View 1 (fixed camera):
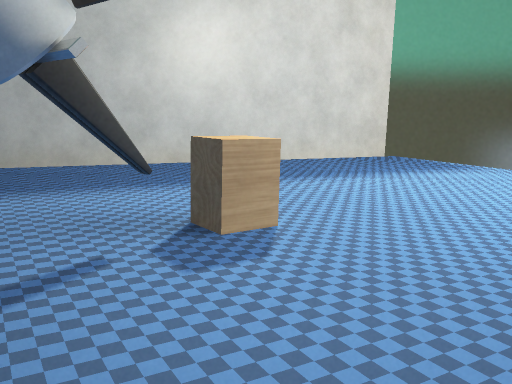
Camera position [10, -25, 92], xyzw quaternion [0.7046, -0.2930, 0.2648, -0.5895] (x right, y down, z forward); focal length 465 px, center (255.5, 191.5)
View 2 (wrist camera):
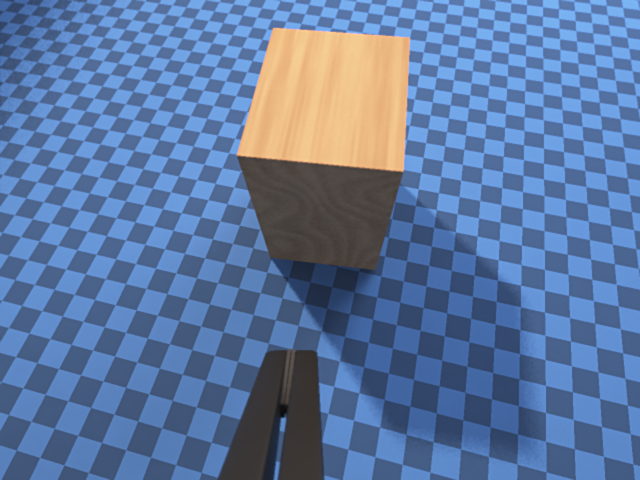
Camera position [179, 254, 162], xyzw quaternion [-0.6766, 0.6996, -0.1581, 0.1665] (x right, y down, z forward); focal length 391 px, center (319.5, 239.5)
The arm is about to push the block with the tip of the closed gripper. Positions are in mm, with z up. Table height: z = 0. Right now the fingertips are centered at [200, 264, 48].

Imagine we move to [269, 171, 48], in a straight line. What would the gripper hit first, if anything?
Nothing

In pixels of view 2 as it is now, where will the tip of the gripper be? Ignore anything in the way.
[547, 152]

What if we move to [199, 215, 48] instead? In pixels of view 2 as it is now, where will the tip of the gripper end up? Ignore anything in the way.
[464, 354]

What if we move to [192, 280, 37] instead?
[242, 389]
